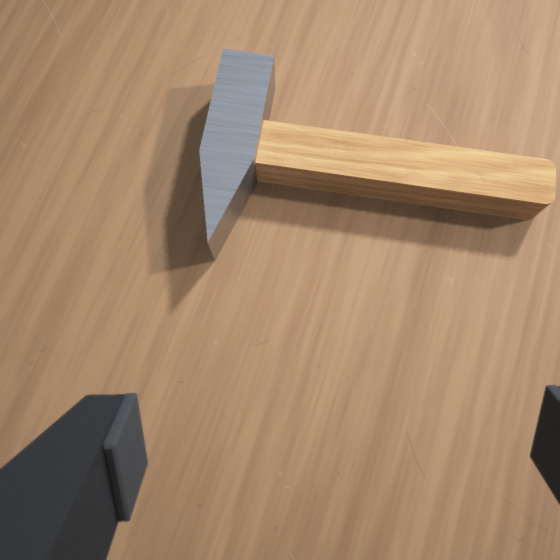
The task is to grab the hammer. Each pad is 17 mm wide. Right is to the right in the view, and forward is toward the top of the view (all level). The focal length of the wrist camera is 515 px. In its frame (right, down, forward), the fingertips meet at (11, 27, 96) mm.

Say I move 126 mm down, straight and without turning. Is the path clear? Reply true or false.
true

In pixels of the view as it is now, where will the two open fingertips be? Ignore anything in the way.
(222, 427) and (396, 424)

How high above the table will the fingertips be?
22 mm

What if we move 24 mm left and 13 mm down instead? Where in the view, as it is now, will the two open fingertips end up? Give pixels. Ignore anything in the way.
(46, 427) and (391, 421)
